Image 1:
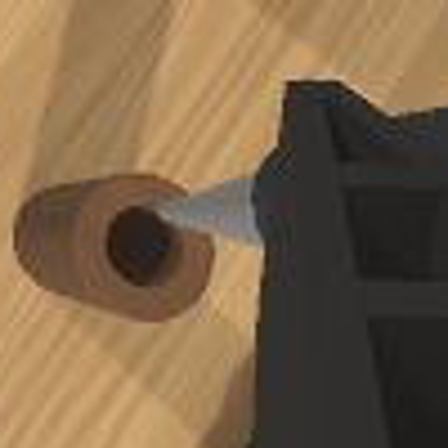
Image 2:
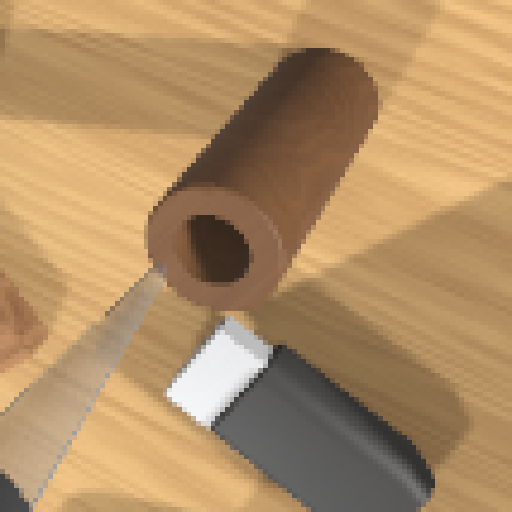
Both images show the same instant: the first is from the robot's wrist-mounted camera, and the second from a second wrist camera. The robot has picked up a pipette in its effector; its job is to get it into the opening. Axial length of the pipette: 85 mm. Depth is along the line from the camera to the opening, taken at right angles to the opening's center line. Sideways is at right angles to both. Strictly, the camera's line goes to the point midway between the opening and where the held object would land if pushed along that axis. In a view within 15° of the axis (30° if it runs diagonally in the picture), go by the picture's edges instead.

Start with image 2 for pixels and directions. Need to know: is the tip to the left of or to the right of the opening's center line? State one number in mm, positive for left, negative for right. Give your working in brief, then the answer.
Tip at [161, 270], opening at [211, 250]
Gap along the axis ≈ 6.7 mm
Pushed straight in, it lands at [179, 246]
Its miss has a component of 28.0 px left
Scale that way ≈ 8.22 px/mm
Offset = 28.0 / 8.22 = 3.4 mm
Final answer: +3.4
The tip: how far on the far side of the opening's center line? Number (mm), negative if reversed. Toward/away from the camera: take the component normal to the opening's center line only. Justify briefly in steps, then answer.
Image 2: tip at [161, 270], opening at [211, 250]
Image 1: tip at [164, 212], opening at [144, 246]
Let g be the gap along the axis, d the offset away from image 2's camera, and s the offset to the right in image 2
s ≈ -3.4 mm
In image 2 it looks 5.6 mm out along the axis: 0.54 g + 0.84 d + 0.02 s = 5.6
In image 1 it looks 2.4 mm out along the axis: 0.24 g - 0.67 d - 0.7 s = 2.4
Solving: g = 6.8 mm, d = 2.4 mm
Final answer: +2.4
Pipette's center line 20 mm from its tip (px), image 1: [216, 211]
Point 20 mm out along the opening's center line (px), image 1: [190, 250]
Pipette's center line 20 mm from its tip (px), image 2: [97, 352]
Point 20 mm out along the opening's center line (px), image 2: [155, 328]
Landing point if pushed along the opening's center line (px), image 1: [150, 212]
